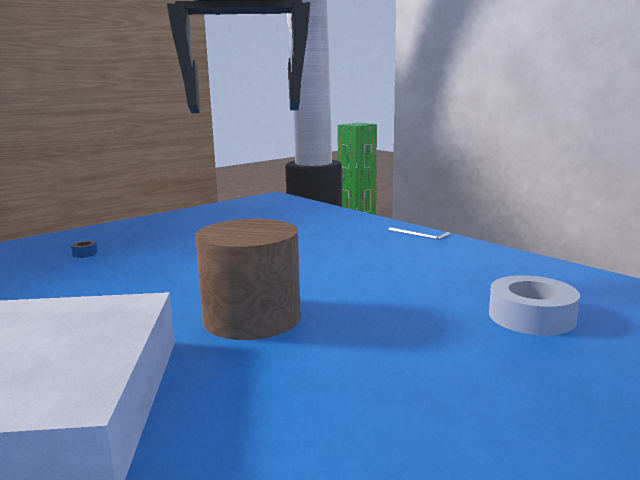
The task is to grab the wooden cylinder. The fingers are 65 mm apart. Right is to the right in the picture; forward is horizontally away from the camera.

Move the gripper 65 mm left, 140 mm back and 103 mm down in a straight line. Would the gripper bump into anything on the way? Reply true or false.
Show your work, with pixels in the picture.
Path of the gripper's tip: [244, 108] to [99, 327]
Height above the table: 134 mm to 31 mm
After 127 mm, a finger hits the wooden cylinder at [215, 241].
Answer: true
